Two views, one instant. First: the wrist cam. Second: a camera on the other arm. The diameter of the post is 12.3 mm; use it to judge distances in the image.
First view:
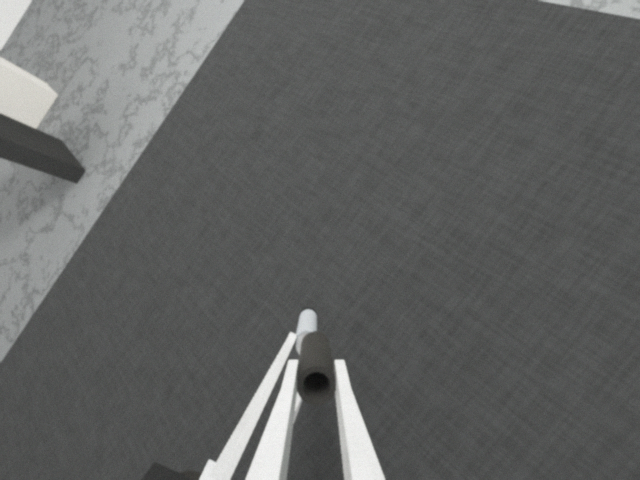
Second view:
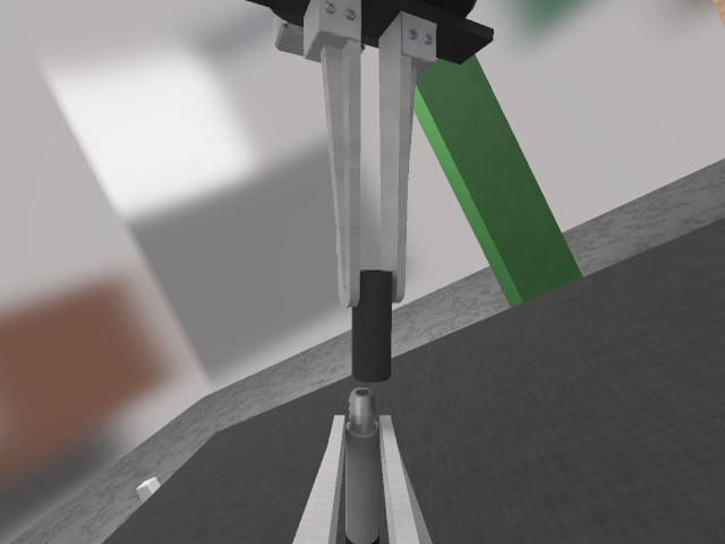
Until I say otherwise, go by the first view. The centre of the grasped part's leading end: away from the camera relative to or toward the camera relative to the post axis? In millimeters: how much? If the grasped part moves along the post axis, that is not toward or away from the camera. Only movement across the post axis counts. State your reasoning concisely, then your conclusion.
The first view: leading end at (315, 345), post at (305, 349)
The second view: leading end at (371, 375), post at (362, 392)
Let g be the gap along the axis, d the offset away from the first view's camera, and s the offset to the right in the first view
s ≈ 6.4 mm
In the first view it looks -2.9 mm out along the axis: 0.39 g + 0.92 d - 0.04 s = -2.9
In the second view it looks 7.4 mm out along the axis: 0.9 g - 0.4 d + 0.16 s = 7.4
Solving: g = 4.9 mm, d = -4.9 mm
Answer: toward, 4.9 mm
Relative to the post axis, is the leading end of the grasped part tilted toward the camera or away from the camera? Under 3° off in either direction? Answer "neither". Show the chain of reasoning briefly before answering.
If it were straight, the grasped part would be seen about 22° from end-on
It's seen about 21° from end-on
Its rear end leans 22 - 21 = 1° toward the camera, so its leading end points away from the camera
Answer: neither
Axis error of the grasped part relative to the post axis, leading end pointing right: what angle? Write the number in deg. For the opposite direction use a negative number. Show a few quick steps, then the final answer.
Leading end at (315, 345)
30 mm back along its center line: (316, 367)
If it were straight, that would be at (315, 368)
The difference has a component of 0.9 px right
At about 1.93 px/mm, that's 0.9 / 1.93 = 0.5 mm
Its rear end leans asin(0.5 / 30) = 1° that way, so its leading end points left
Answer: -1
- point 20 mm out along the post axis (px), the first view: (303, 364)
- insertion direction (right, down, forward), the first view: [-0.01, -0.03, 1.00]
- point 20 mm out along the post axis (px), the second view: (362, 347)
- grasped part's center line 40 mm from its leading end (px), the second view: (372, 288)
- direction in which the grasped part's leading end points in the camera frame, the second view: [-0.01, 1.00, 0.06]
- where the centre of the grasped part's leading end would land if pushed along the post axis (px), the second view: (371, 385)
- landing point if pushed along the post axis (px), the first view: (315, 342)
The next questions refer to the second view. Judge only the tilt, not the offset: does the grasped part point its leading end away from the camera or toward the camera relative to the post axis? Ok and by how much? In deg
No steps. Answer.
toward, 1°
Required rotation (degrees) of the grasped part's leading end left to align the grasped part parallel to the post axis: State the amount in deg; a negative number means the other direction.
0
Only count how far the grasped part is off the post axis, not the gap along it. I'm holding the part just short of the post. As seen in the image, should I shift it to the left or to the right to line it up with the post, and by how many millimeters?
To the left, 4.0 mm
